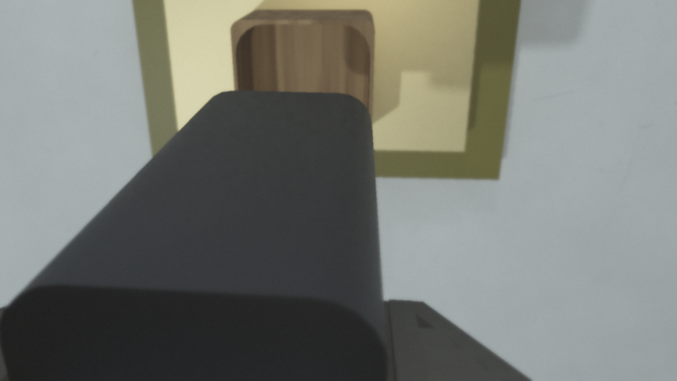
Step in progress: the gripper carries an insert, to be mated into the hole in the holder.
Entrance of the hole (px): (303, 91)
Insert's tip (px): (286, 172)
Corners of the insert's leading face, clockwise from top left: (198, 89), (373, 93), (366, 249), (210, 241)
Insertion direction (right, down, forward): [0.08, -0.36, 0.93]
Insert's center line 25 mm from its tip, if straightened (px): (270, 223)
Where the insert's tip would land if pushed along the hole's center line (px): (308, 105)
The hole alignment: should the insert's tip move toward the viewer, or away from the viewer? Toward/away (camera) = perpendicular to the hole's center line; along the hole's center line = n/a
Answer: Toward
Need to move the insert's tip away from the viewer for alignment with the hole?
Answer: No
